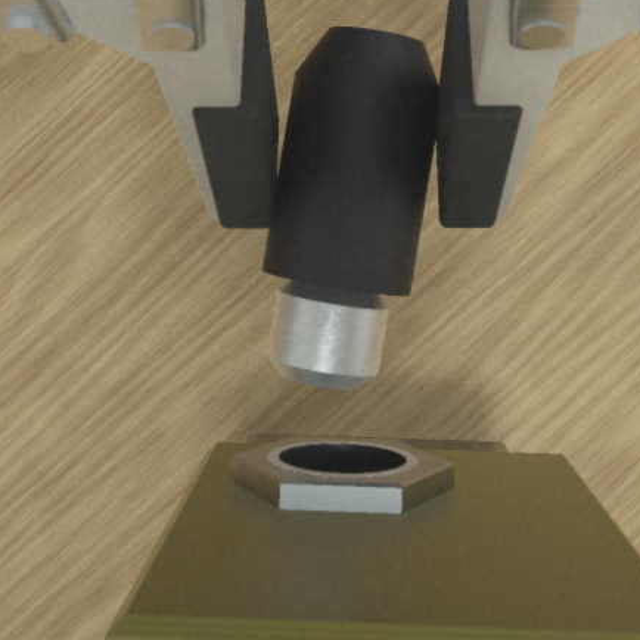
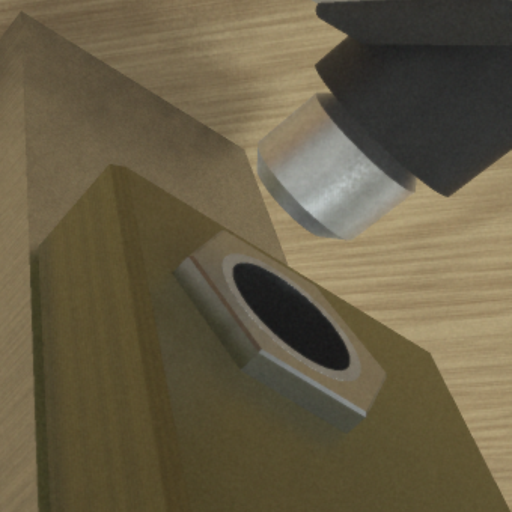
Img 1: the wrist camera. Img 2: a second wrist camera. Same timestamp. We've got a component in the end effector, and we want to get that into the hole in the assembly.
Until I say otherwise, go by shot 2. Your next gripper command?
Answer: Tilt the component's rear end 6 deg up in the image and 4 deg closer to the camera, pivoting on its tip. Move the component 9 mm down in the image and 9 mm closer to the camera. Then push it straight in.
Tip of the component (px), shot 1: (319, 380)
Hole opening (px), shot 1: (342, 457)
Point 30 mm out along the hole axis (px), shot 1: (349, 228)
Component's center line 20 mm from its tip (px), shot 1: (342, 240)
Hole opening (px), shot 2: (290, 314)
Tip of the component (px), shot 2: (290, 201)
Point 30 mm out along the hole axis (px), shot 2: (480, 132)
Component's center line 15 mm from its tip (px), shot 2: (388, 122)
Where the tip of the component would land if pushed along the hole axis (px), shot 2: (247, 245)
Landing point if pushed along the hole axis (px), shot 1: (318, 436)
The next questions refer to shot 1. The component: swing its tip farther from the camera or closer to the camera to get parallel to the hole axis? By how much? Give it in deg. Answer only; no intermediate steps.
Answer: 0 deg
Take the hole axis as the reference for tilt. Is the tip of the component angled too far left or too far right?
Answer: Too far left
